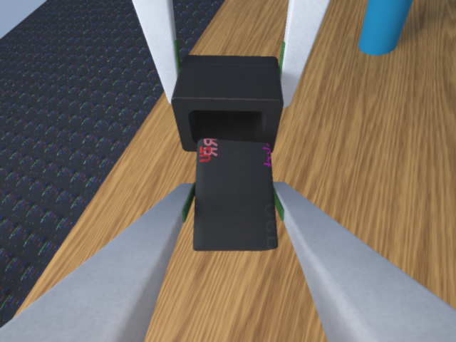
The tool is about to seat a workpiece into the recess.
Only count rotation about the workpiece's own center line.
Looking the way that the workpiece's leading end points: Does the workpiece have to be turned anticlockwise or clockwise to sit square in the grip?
anticlockwise
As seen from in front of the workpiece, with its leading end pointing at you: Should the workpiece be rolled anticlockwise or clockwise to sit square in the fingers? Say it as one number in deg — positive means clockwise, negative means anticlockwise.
11
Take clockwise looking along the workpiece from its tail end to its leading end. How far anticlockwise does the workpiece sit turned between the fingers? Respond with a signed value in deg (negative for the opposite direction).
-11
